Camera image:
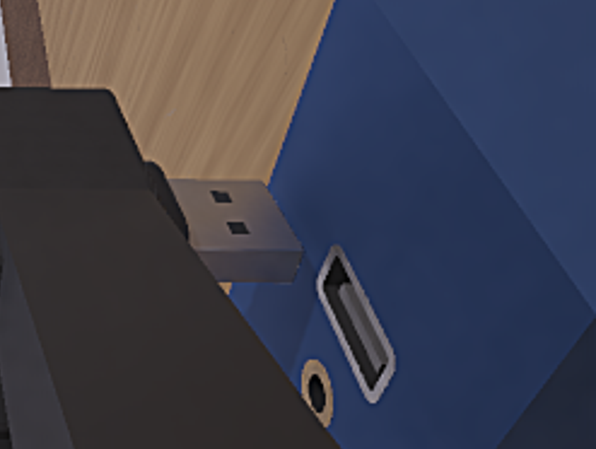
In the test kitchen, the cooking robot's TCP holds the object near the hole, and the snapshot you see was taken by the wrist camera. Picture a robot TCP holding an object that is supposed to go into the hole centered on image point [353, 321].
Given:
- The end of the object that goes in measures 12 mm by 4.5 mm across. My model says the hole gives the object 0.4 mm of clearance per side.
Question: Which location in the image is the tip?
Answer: (278, 229)
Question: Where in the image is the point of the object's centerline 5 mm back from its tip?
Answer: (231, 229)
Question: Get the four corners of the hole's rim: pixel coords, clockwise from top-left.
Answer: (337, 252), (390, 360), (371, 394), (321, 287)
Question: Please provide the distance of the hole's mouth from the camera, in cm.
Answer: 11.0 cm
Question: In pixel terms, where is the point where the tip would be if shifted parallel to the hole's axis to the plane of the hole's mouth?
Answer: (305, 229)
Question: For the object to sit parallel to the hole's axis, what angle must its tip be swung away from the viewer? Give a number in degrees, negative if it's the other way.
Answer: -2.1
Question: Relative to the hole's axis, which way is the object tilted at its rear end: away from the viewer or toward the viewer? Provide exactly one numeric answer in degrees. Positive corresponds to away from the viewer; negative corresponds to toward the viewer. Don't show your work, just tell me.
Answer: -2.1
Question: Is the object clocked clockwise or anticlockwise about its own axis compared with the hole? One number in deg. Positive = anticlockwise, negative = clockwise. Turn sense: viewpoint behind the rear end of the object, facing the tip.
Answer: 8.0
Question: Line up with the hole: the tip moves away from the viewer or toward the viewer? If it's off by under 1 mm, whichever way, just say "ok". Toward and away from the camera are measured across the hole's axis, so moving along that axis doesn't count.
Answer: toward
